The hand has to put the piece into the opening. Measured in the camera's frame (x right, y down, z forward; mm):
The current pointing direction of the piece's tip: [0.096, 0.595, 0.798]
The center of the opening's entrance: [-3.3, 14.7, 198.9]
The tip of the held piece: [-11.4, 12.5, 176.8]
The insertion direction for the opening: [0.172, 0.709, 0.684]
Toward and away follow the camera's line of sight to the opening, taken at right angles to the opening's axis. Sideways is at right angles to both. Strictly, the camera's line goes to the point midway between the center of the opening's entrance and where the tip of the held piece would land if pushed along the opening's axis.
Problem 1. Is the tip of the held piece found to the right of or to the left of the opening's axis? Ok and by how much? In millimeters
Left, 8.5 mm

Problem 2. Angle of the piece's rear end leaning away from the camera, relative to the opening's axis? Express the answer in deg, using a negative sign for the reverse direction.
-10

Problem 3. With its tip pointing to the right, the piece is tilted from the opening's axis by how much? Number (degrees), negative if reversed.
-2

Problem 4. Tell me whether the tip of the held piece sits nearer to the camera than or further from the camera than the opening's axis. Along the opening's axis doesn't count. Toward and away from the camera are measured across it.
Nearer
